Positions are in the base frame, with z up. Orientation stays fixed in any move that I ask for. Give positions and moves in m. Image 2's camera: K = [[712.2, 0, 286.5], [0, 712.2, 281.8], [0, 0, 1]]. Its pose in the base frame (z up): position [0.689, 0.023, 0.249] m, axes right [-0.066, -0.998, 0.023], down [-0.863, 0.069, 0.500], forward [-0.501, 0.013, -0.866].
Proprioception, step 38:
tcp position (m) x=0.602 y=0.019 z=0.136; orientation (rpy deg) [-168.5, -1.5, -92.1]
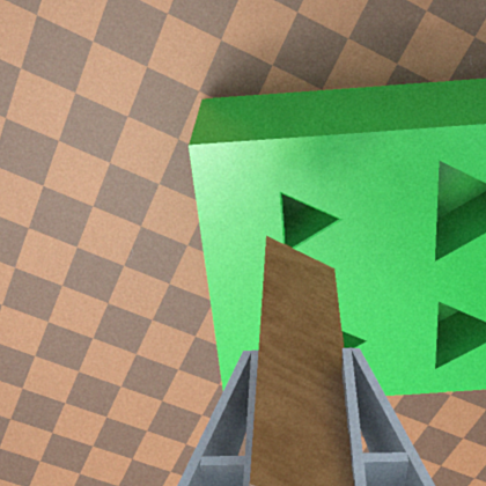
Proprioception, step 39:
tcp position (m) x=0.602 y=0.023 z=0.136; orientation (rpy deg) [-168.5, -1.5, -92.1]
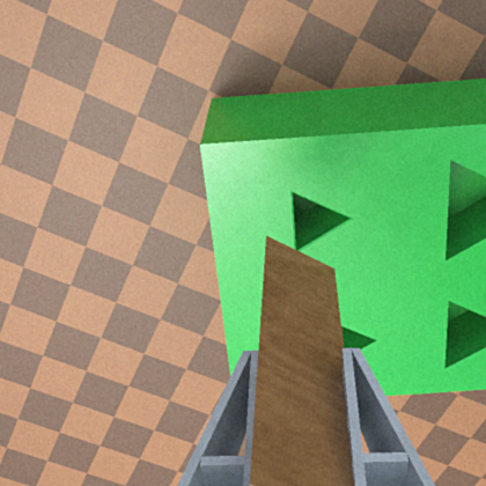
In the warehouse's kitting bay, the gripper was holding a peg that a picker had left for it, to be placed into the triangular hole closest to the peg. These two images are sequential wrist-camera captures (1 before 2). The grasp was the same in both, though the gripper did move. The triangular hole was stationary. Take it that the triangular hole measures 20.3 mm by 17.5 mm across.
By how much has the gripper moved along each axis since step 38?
x=0.000 y=0.004 z=0.000

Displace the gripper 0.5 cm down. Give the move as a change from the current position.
x=0.000 y=0.000 z=-0.005

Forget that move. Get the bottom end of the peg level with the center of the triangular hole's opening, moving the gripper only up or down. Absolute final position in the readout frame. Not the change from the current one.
x=0.602 y=0.023 z=0.092
